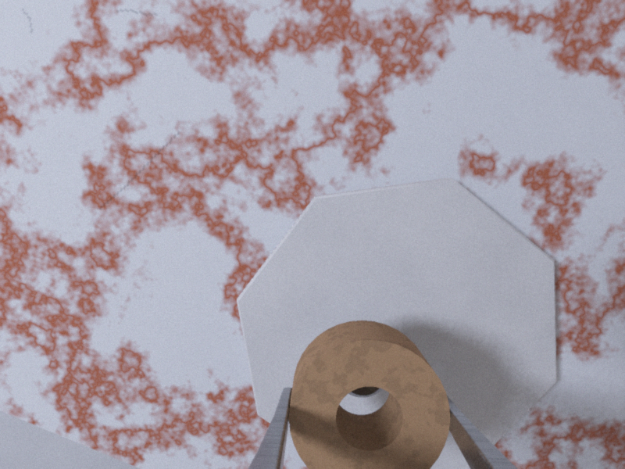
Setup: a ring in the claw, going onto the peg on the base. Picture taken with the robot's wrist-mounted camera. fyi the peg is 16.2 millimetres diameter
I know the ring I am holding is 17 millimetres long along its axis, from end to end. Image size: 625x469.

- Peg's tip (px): (363, 377)
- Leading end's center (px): (361, 387)
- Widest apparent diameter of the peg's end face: 40 px
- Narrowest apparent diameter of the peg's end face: 36 px
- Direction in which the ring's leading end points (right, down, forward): [0.01, -0.07, 1.00]
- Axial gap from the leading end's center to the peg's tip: 4.1 mm
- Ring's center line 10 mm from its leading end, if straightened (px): (365, 408)
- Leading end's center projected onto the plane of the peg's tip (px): (360, 379)
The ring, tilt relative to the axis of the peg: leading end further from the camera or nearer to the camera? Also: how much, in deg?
7 degrees further
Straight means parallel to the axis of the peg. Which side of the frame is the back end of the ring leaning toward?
Right
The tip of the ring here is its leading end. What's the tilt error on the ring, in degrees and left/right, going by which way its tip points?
2° left
